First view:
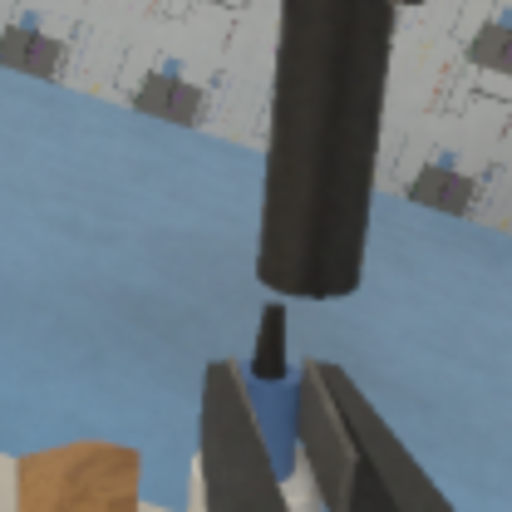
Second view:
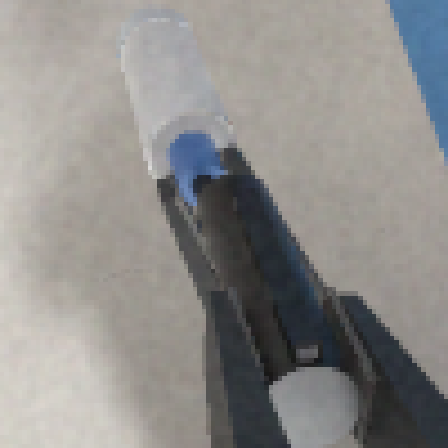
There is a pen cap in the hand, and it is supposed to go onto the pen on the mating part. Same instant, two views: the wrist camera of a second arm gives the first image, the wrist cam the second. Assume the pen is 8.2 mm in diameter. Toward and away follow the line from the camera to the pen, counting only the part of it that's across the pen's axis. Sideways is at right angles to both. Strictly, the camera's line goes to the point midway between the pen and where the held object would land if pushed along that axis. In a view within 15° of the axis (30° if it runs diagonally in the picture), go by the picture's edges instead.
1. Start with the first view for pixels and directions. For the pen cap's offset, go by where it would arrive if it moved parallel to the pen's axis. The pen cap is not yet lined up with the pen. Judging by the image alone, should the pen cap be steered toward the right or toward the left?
Toward the left
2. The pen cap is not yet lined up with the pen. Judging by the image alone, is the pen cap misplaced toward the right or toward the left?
Toward the right
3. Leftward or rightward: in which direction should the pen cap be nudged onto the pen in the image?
Leftward
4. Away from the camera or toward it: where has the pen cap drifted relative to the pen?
Away from it
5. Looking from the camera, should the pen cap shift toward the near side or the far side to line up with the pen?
Near side
